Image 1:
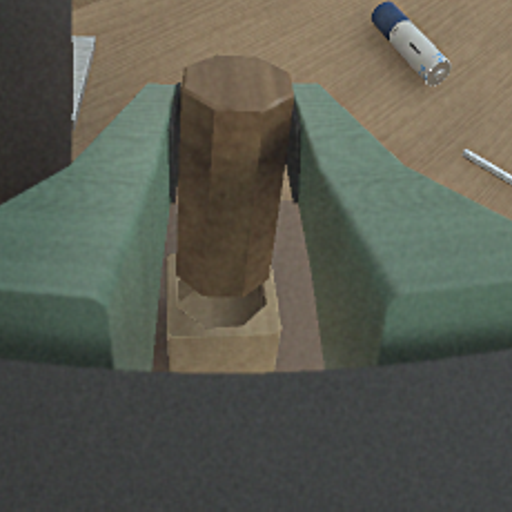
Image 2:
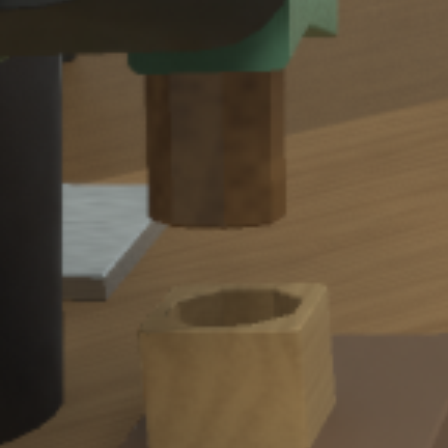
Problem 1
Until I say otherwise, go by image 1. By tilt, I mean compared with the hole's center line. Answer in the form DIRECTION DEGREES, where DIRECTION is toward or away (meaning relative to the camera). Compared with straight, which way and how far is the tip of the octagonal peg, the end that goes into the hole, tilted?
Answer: toward 6

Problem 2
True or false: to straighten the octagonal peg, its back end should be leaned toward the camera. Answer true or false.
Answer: true

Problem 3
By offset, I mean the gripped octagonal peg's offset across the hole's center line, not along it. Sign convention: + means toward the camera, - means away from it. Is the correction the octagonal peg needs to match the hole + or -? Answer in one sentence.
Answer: The correction is -.

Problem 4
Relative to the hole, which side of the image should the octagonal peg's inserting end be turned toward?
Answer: Right

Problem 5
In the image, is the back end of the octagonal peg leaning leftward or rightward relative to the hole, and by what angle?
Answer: Rightward, 2°

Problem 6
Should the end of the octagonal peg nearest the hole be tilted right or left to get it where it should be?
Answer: right
